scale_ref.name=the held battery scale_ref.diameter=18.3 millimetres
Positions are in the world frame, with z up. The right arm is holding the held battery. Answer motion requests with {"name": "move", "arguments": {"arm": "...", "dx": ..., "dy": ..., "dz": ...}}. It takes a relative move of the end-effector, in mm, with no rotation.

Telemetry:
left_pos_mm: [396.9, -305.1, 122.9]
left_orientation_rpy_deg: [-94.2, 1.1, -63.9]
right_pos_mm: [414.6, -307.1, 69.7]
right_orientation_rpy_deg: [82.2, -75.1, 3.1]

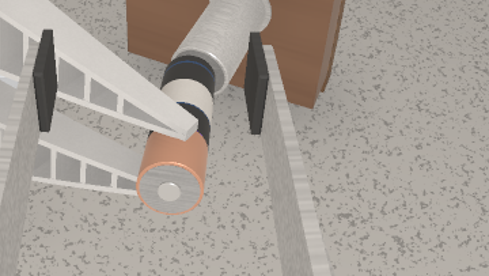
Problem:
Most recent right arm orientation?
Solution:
[82.2, -75.1, 3.1]

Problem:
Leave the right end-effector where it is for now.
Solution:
{"name": "move", "arguments": {"arm": "right", "dx": 0.0, "dy": 0.0, "dz": 0.0}}
